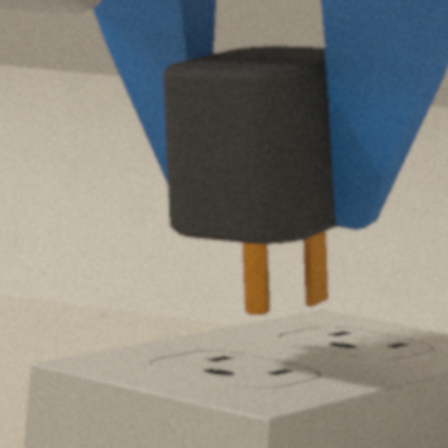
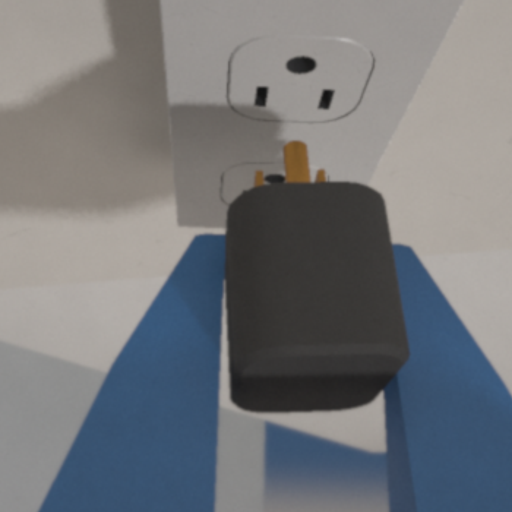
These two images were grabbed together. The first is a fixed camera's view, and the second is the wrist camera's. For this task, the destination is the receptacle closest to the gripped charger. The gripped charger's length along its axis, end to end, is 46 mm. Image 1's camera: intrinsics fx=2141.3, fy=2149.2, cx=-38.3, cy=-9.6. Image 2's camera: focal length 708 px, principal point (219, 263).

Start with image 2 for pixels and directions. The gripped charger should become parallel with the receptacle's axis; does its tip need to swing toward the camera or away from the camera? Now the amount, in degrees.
7° toward

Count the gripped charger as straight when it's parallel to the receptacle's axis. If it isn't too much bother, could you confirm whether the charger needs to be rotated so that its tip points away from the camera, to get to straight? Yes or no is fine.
No

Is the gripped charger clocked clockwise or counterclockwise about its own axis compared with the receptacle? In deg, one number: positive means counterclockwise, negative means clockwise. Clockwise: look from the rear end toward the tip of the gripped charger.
0

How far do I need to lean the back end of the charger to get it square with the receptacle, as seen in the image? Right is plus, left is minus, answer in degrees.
-5°

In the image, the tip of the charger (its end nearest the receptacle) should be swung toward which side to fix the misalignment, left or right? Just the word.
right

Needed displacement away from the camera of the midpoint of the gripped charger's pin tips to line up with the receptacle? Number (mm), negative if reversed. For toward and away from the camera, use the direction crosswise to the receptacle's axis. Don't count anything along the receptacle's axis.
-12.9

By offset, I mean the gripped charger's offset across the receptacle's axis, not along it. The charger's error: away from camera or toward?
Away from the camera.

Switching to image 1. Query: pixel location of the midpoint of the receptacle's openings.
(235, 368)

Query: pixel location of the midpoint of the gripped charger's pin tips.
(273, 306)

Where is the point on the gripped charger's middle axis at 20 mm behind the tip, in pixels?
(269, 199)

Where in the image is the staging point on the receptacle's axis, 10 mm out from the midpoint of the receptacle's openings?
(240, 313)

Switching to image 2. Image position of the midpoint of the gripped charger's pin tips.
(291, 163)

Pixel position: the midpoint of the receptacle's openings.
(297, 83)

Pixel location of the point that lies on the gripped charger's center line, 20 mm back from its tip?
(300, 251)

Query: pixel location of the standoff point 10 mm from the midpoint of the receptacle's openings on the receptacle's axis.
(297, 130)

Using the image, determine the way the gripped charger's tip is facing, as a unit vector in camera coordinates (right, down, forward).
[-0.04, -0.90, 0.44]

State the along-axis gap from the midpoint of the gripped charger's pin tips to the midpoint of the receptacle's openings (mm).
10.1

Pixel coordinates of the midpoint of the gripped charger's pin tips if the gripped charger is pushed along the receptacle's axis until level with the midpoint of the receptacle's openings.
(291, 118)

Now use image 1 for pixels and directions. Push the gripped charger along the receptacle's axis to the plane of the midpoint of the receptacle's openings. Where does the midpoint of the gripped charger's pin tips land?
(268, 360)

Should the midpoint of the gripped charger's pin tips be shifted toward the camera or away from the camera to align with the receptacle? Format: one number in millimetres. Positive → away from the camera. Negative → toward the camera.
-11.6
